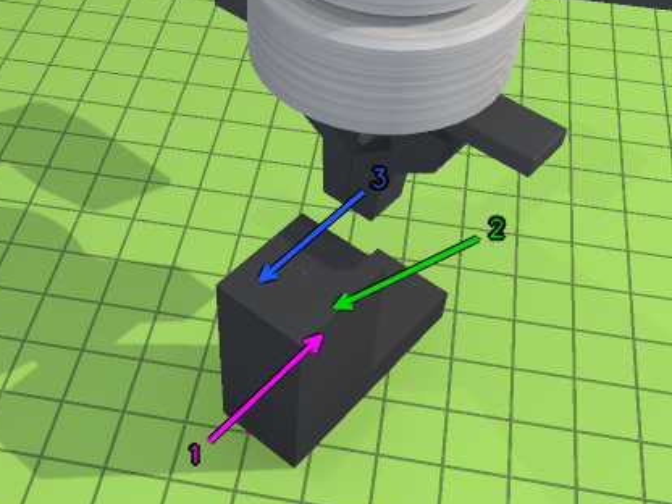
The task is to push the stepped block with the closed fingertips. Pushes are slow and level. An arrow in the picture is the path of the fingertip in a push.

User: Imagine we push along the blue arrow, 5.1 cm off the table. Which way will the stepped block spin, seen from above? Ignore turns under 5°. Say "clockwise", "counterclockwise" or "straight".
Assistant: counterclockwise
